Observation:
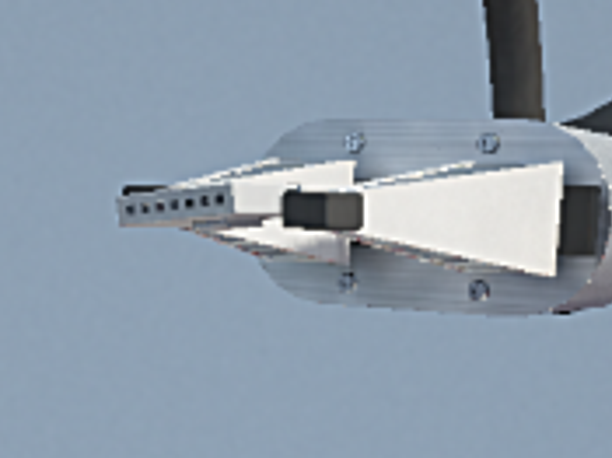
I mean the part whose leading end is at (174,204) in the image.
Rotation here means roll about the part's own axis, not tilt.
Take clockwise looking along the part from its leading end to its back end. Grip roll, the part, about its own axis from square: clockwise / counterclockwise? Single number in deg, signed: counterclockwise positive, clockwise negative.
8
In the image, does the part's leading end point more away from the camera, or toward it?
Toward
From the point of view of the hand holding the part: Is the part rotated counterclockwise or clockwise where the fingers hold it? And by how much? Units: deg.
Clockwise, 8°
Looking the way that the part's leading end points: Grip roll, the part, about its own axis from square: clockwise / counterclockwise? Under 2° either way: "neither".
Clockwise
